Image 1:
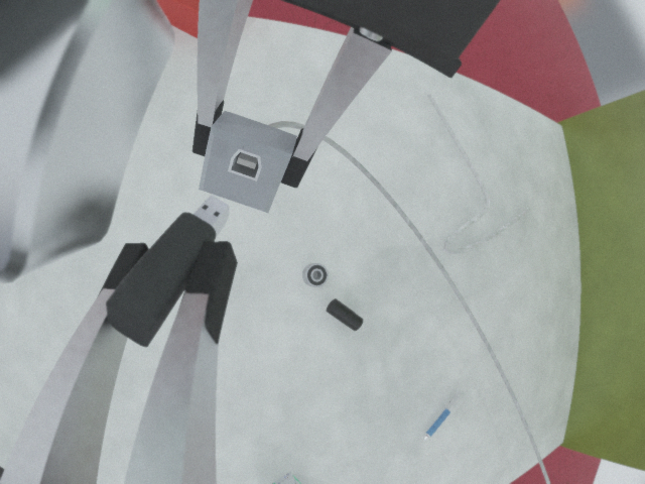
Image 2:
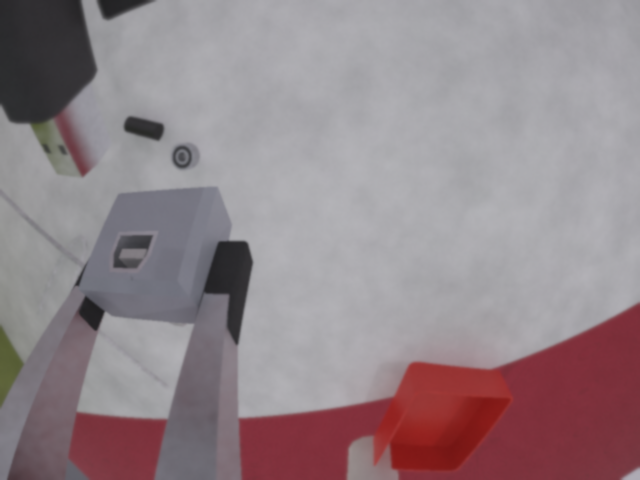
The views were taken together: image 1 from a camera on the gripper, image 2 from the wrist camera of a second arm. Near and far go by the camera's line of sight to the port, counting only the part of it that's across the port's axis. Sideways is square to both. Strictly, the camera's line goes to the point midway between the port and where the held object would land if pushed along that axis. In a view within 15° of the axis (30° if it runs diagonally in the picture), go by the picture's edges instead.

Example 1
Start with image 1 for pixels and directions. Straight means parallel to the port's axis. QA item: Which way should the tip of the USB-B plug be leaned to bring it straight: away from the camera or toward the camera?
The tip should be leaned 2° toward the camera.
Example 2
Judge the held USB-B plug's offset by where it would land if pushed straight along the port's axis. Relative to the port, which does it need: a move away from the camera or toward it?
toward
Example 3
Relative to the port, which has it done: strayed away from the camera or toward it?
away
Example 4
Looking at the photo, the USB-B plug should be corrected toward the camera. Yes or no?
Yes
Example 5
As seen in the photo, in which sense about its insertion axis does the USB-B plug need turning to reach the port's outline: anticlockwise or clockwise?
anticlockwise
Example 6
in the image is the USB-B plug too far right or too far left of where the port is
too far left
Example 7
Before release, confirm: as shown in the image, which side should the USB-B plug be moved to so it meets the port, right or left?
Right
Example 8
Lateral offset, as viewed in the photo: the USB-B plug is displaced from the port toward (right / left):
Left
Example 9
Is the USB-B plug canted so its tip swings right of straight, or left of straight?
Right
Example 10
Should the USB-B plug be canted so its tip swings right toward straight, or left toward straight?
Left
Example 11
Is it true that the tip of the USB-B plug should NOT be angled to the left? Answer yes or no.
no
